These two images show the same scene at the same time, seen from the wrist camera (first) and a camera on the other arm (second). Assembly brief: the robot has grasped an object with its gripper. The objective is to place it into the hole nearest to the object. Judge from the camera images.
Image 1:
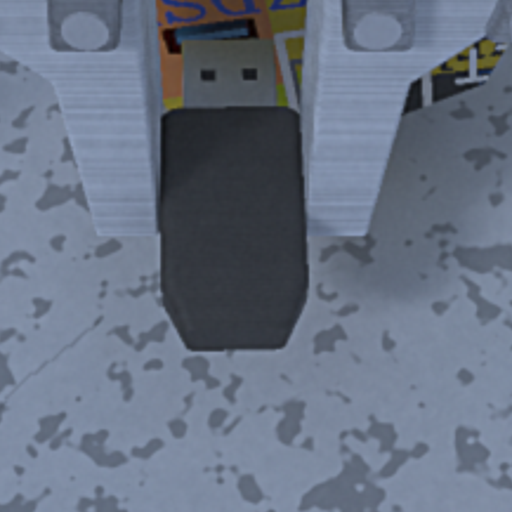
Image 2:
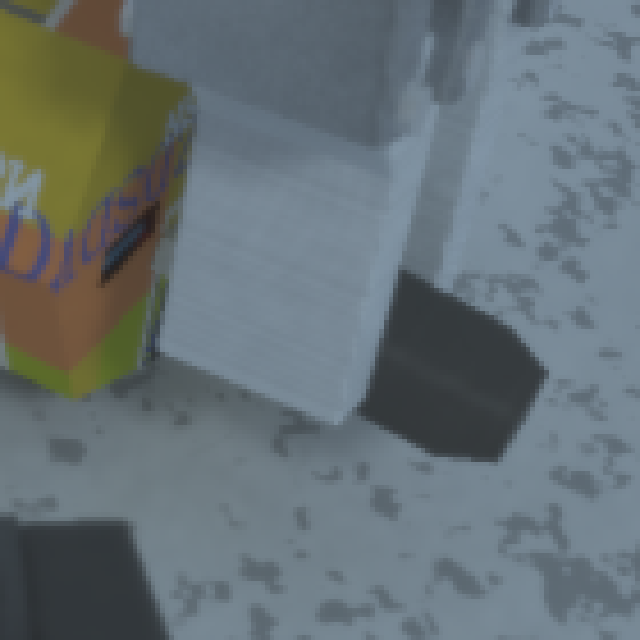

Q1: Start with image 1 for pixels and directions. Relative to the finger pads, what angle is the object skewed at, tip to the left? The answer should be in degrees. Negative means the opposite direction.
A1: 1
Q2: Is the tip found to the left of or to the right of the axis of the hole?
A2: right
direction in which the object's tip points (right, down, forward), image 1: [-0.02, -0.92, 0.39]
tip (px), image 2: [178, 232]
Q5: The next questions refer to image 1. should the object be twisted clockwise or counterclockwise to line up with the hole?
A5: counterclockwise
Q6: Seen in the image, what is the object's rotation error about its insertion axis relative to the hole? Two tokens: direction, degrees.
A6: clockwise 10
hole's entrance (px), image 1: [210, 36]
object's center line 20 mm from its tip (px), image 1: [231, 181]
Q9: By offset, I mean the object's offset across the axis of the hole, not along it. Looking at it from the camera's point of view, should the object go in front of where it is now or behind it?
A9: behind
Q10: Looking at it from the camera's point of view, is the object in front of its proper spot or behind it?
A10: front
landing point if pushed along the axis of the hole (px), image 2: [144, 217]
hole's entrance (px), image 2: [130, 242]
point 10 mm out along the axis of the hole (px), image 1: [210, 95]
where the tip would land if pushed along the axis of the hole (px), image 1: [228, 24]
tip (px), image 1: [228, 48]
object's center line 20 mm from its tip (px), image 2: [342, 319]
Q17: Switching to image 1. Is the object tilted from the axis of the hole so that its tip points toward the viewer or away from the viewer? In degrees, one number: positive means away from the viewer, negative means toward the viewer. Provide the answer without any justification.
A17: -4
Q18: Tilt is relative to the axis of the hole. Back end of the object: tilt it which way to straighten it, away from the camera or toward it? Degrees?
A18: Toward the camera, 4°
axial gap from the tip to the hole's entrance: 4.1 mm
